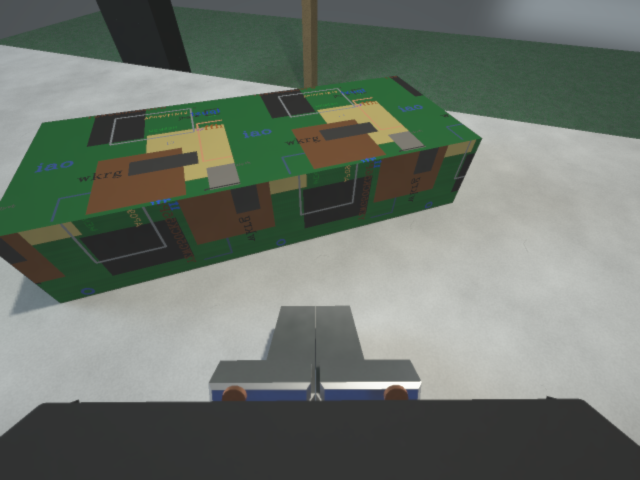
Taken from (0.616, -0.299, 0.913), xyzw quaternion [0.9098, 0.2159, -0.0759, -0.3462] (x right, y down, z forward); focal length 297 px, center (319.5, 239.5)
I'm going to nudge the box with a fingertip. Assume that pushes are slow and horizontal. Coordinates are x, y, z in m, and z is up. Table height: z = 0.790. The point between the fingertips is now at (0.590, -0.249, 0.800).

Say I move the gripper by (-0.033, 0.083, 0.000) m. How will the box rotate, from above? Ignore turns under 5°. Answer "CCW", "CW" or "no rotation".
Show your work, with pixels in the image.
The push goes from (315, 317) to (328, 183).
In the image, it goes mostly up.
The center of mass is at (263, 165). Projected to the push's height, it's at (266, 181).
The push's line passes right of the center of mass.
Pushing up, right of the center of mass, turns it counterclockwise.
Answer: CCW
